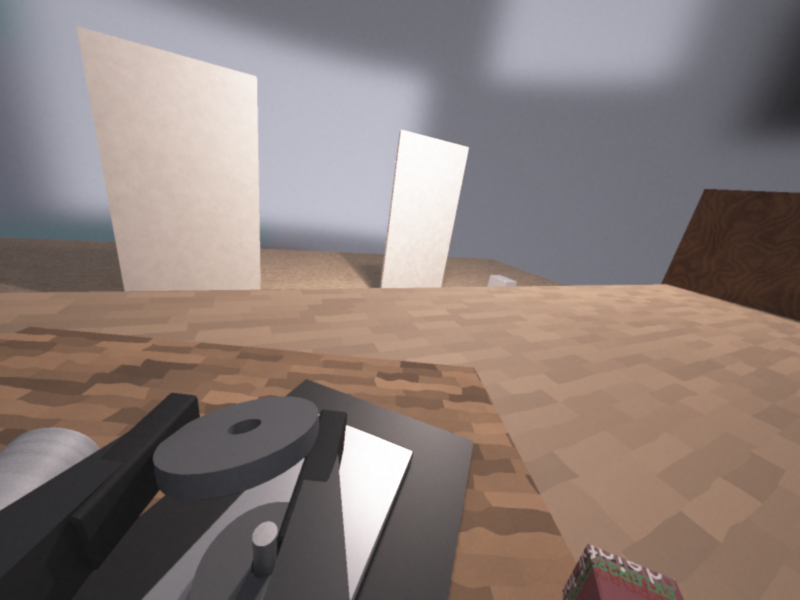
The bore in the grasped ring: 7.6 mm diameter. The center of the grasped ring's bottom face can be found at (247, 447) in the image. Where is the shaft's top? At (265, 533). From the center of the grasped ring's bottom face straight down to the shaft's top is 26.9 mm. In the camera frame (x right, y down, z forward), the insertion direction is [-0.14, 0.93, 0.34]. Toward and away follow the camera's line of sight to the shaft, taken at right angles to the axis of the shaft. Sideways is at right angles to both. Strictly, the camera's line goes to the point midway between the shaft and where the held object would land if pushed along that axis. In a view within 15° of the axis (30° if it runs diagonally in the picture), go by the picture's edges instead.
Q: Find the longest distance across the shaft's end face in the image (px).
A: 28
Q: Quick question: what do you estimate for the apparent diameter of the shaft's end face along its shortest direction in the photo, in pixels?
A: 21
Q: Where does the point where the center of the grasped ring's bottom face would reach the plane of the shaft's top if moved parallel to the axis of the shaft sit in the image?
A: (250, 520)
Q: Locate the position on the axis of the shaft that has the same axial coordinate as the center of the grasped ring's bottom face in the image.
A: (263, 459)
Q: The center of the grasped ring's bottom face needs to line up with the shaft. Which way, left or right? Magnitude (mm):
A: 3 mm right
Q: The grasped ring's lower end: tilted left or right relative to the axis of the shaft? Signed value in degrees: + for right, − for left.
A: 5
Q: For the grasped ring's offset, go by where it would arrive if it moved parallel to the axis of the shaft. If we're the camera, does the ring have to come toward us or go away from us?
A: toward us
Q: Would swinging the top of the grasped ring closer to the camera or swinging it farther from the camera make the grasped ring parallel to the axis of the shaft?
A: Closer
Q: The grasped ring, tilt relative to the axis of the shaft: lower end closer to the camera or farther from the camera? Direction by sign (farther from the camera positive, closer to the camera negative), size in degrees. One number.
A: -19
